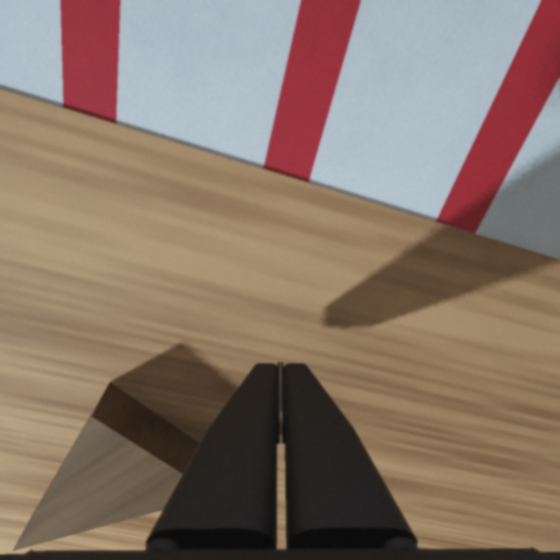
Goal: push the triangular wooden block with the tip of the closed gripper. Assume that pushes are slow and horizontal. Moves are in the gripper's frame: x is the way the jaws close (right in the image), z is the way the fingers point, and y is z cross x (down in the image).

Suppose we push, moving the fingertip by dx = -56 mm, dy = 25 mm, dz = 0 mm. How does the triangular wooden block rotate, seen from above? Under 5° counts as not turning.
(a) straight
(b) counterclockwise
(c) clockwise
b
